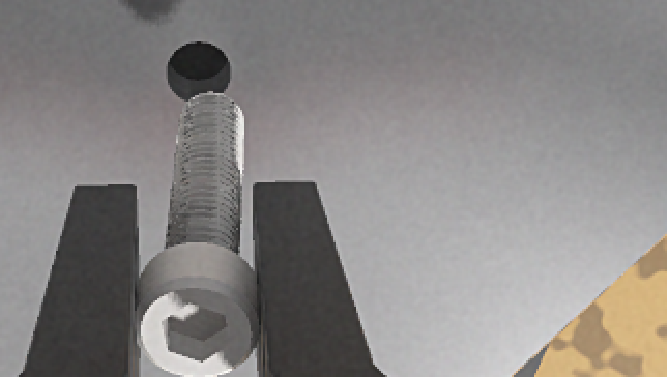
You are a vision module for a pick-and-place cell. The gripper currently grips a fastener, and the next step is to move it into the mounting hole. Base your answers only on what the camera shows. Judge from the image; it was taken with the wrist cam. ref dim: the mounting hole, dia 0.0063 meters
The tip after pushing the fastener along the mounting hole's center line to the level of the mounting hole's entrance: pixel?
[210, 88]
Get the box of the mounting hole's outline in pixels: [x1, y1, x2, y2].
[166, 41, 231, 103]
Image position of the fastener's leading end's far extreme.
[213, 146]
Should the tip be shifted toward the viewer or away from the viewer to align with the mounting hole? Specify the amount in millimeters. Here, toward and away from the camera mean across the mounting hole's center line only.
toward, 1.6 mm
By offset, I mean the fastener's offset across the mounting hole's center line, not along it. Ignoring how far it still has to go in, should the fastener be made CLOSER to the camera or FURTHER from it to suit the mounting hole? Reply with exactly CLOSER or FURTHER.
CLOSER
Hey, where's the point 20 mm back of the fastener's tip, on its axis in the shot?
[202, 250]
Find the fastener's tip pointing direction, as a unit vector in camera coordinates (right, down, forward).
[0.06, -0.42, 0.90]
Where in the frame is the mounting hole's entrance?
[198, 72]
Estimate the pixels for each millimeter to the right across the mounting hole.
10.4
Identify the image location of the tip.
[211, 119]
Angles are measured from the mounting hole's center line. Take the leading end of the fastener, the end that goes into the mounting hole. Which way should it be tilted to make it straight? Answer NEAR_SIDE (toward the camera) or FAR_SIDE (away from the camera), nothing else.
FAR_SIDE
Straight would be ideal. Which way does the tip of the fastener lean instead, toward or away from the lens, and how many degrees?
Toward the lens, 11°
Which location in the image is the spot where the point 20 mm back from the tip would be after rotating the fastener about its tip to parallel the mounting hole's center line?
[216, 207]
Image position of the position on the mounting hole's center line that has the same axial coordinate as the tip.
[199, 102]
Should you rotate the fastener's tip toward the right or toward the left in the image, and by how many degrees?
Toward the left, 4°
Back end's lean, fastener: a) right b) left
b
